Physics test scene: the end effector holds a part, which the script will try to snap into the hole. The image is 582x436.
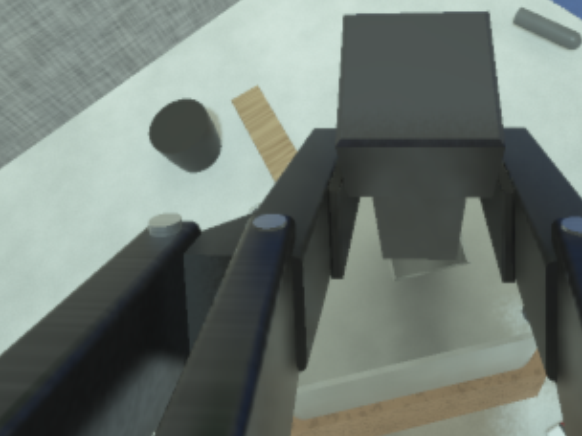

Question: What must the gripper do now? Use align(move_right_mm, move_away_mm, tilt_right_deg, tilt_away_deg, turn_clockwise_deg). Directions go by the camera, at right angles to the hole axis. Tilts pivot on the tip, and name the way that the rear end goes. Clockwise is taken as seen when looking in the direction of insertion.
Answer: align(0.9, 3.9, 0, 3, -14)

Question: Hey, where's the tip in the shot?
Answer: (418, 222)

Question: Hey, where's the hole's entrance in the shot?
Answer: (421, 233)

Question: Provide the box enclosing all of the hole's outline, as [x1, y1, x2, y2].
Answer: [379, 192, 467, 277]

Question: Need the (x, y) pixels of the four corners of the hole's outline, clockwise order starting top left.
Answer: (379, 207), (445, 192), (467, 260), (395, 277)

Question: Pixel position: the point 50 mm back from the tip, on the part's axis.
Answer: (417, 142)

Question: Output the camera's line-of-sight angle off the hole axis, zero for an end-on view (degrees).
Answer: 20.1 degrees

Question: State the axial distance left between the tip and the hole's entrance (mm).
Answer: 18 mm

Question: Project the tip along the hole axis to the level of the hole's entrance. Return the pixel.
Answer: (419, 246)

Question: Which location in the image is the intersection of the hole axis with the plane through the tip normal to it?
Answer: (421, 208)
